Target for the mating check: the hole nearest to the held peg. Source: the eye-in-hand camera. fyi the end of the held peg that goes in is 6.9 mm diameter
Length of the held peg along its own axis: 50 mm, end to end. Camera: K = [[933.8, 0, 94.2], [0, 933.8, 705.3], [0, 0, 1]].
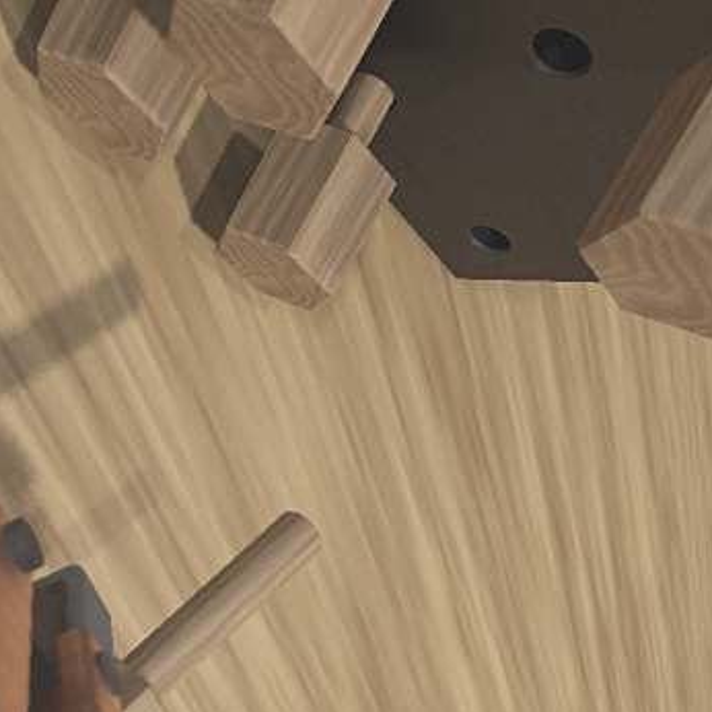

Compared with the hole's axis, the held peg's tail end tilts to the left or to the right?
Left
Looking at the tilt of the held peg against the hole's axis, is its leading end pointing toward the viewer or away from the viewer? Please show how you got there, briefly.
If it were straight, the held peg would be seen about 83° from end-on
It's seen about 60° from end-on
Its tail end leans 83 - 60 = 23° toward the viewer, so its leading end points away from the viewer
So: Away
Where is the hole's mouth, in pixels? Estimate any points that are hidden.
(559, 54)
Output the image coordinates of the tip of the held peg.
(301, 532)
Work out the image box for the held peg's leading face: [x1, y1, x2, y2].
[280, 510, 322, 554]
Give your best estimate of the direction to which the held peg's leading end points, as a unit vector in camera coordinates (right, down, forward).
[0.71, -0.66, 0.25]
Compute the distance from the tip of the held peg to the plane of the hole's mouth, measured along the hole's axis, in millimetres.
63.3 mm
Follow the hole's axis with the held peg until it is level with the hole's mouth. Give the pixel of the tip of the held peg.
(573, 63)
